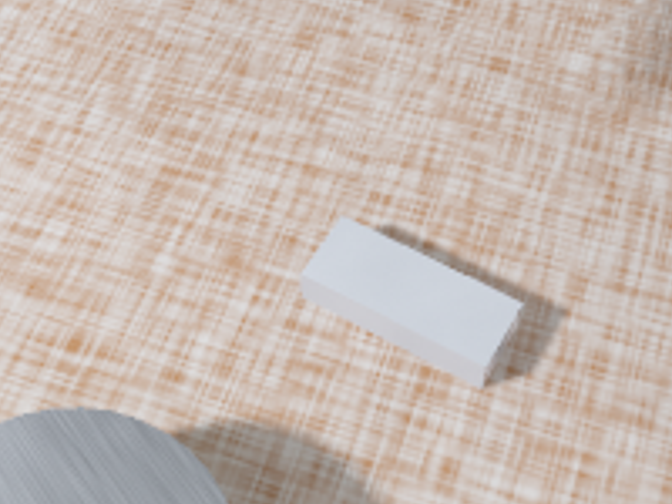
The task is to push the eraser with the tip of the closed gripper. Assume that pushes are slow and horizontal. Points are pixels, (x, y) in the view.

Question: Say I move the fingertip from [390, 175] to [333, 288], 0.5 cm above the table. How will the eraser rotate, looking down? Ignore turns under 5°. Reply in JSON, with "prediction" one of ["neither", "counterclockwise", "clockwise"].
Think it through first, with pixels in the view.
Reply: In the view, it goes mostly down.
The center of mass is at [409, 299].
The push's line passes left of the center of mass.
Pushing down, left of the center of mass, turns it counterclockwise.
Answer: {"prediction": "counterclockwise"}
